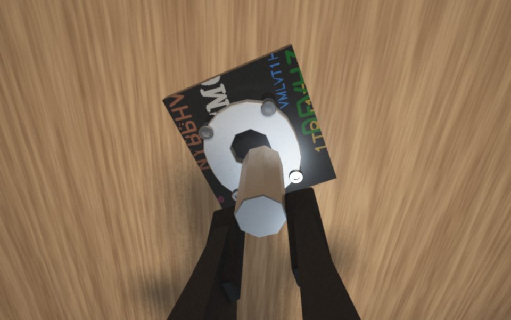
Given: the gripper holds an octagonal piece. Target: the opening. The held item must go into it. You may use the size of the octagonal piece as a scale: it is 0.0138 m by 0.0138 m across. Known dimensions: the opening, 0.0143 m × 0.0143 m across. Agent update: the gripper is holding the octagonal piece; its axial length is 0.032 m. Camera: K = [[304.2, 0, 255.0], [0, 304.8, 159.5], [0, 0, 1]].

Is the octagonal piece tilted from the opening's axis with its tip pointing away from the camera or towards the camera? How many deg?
0°
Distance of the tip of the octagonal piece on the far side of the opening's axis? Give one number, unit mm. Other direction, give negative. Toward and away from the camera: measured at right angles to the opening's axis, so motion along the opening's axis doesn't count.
3.9
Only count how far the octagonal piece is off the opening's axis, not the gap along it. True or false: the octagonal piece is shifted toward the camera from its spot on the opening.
False
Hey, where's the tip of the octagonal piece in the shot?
[262, 163]
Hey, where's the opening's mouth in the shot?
[250, 148]
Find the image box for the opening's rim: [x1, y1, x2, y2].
[230, 130, 270, 166]
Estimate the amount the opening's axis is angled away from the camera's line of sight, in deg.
25
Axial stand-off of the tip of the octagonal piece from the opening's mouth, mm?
3.3 mm
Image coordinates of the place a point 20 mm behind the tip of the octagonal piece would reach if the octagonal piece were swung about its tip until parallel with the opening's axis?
[261, 193]
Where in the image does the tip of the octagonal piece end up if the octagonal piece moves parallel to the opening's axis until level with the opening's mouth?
[262, 159]
